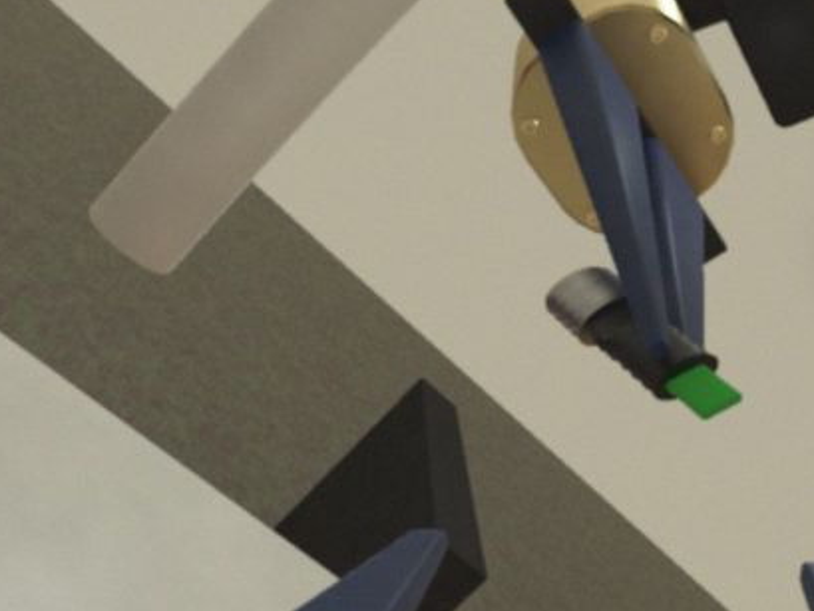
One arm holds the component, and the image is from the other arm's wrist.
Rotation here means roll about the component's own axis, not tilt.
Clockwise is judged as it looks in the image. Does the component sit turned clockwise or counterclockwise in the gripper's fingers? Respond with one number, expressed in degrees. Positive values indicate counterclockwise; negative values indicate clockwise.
-16

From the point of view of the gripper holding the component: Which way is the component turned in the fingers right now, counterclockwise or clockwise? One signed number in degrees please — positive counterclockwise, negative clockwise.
16

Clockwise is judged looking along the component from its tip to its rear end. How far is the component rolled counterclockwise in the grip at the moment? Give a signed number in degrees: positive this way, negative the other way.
-16
